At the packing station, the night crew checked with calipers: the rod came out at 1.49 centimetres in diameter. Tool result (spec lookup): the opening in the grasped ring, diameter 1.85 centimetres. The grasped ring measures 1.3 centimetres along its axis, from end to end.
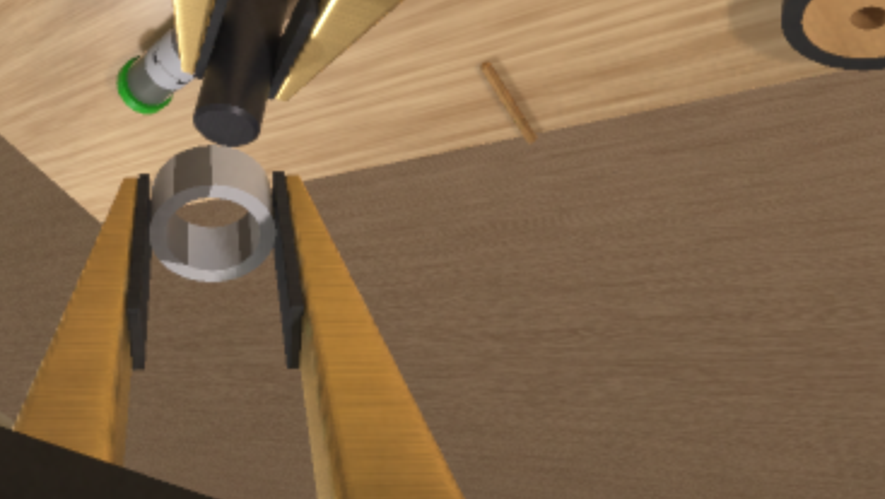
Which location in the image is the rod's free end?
x=225, y=129
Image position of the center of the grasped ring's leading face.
x=211, y=193
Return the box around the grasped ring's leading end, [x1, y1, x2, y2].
[152, 144, 270, 238]
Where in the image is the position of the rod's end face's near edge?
x=229, y=111
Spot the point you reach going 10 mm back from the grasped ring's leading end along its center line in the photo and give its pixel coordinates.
x=212, y=224
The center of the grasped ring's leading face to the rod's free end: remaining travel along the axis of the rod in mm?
14.9 mm
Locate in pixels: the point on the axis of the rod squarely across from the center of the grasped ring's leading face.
x=210, y=186
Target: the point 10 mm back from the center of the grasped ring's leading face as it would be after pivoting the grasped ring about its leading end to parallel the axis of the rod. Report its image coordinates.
x=200, y=234
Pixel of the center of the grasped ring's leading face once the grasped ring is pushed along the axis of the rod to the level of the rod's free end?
x=225, y=135
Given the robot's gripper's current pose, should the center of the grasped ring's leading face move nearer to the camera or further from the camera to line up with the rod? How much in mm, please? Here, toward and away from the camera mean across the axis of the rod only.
2.3 mm nearer
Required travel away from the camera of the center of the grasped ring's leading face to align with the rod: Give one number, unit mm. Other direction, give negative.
-2.3
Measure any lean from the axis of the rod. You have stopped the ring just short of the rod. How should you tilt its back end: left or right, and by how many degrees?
Left, 9°
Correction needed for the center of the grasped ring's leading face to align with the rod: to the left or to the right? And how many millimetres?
0.4 mm left
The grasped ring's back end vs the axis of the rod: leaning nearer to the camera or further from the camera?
nearer
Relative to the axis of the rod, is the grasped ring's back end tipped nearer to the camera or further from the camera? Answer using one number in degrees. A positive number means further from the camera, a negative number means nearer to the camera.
-22
